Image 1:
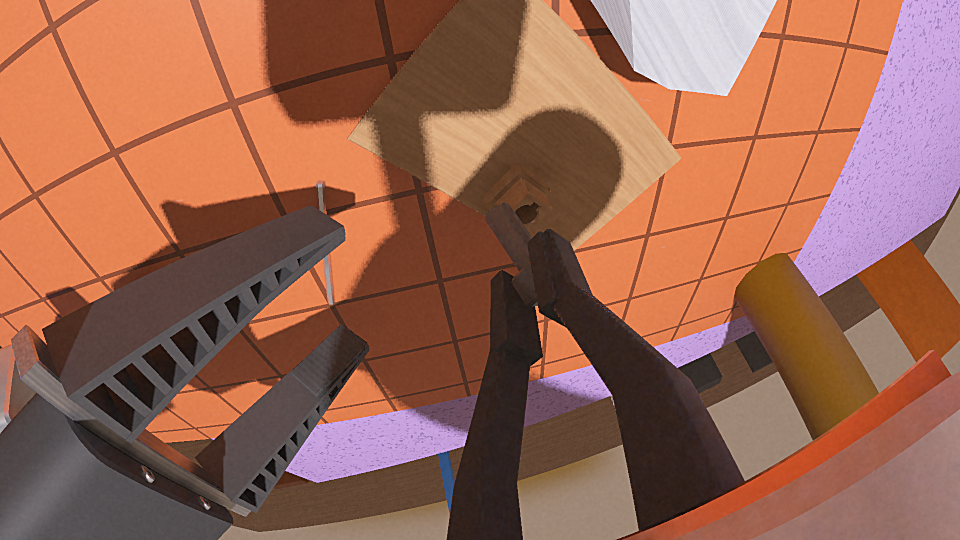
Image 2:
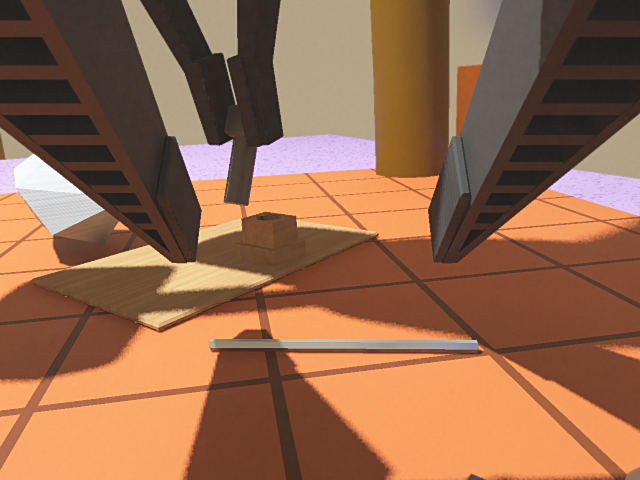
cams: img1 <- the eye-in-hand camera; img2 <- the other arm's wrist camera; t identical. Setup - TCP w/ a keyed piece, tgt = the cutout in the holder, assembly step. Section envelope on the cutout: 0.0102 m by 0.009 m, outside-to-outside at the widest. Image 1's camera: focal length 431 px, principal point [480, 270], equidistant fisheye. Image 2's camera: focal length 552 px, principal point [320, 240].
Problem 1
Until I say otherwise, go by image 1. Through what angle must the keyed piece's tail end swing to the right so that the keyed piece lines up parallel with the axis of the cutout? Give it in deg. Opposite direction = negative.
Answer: -11
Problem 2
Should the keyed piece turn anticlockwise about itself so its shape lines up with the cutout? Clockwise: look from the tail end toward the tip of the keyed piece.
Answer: no
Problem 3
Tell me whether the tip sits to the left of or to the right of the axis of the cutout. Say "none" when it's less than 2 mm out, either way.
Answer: left
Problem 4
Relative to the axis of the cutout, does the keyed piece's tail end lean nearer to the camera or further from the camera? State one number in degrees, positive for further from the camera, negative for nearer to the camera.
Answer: 17
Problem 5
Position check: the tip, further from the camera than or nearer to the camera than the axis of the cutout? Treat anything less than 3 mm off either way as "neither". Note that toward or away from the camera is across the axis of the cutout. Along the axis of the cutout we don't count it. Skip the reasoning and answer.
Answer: nearer
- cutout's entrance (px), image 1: [525, 215]
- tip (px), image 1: [495, 213]
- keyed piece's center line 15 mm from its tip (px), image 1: [519, 248]
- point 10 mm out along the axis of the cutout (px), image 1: [534, 234]
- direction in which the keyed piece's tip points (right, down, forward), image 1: [-0.47, -0.78, 0.42]
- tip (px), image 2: [236, 204]
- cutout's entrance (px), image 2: [268, 217]
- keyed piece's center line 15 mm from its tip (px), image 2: [243, 160]
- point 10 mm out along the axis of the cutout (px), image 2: [266, 190]
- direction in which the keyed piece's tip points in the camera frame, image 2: [-0.15, 0.99, -0.04]
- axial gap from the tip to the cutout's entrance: 8.2 mm
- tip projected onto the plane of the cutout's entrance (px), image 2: [238, 227]
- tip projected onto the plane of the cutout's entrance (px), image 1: [489, 197]
